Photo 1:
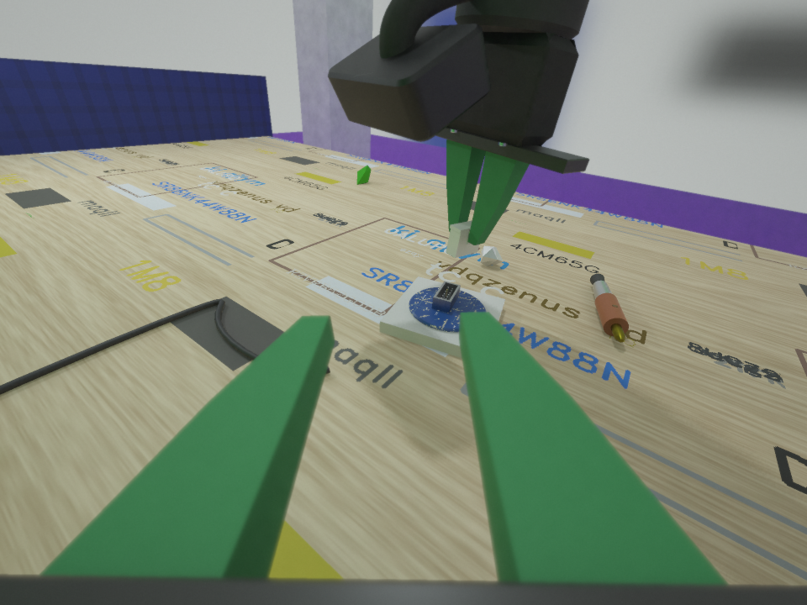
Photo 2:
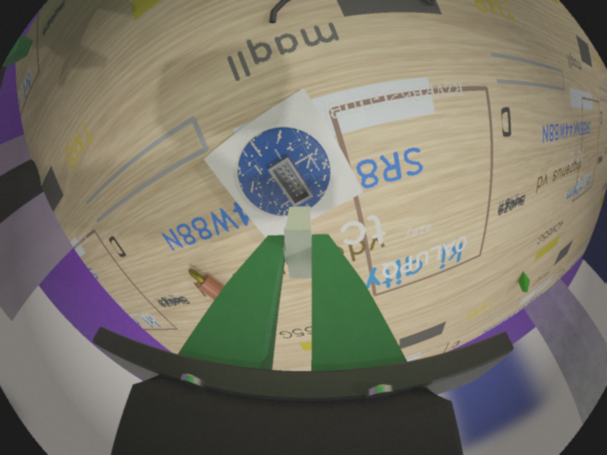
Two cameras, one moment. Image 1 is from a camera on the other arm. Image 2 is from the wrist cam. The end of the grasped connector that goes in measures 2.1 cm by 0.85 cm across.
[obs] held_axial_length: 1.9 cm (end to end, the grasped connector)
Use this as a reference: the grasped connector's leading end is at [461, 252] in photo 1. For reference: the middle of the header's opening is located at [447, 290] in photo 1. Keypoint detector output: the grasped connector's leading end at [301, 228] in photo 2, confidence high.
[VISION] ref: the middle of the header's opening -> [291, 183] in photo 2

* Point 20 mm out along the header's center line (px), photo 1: [451, 263]
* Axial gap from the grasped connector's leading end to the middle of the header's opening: 22.8 mm
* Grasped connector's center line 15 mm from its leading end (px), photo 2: [299, 249]
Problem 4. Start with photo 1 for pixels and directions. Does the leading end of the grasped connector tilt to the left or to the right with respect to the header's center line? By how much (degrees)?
Left, 3°
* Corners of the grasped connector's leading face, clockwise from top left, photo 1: [445, 252], [467, 247], [477, 252], [455, 258]
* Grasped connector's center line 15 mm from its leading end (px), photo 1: [466, 230]
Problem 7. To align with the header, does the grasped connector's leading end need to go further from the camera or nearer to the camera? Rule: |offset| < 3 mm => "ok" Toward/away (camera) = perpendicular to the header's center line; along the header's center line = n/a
Nearer
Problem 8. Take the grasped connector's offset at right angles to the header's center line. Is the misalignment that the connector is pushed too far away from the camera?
Yes
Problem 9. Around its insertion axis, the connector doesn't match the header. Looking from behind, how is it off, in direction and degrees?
Clockwise by 29°
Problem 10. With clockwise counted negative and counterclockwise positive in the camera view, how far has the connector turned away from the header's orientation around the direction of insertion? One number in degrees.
-29°
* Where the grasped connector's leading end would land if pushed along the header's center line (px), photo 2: [300, 205]
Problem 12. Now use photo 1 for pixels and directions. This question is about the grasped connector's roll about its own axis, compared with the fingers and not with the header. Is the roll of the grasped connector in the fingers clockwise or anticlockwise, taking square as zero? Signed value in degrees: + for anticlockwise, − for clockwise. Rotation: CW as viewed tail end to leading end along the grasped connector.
0
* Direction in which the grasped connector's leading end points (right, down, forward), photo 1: [-0.12, 0.83, 0.55]
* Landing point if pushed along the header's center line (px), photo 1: [456, 283]
